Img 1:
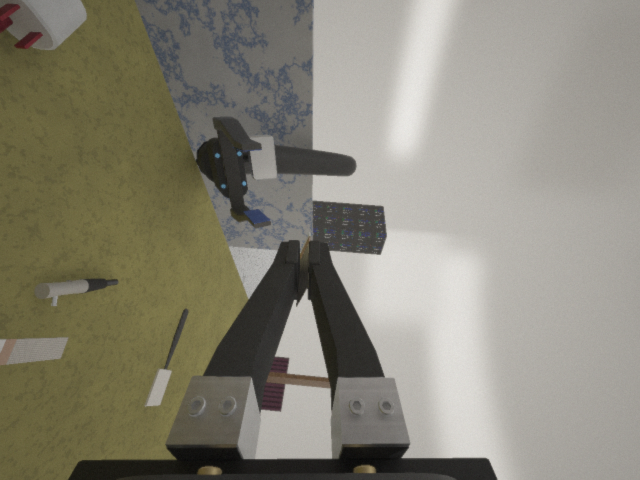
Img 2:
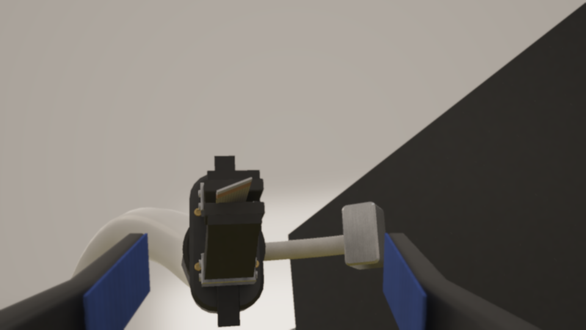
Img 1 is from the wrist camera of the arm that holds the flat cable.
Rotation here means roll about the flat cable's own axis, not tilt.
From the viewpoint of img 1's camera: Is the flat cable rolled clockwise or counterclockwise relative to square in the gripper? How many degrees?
clockwise, 21°
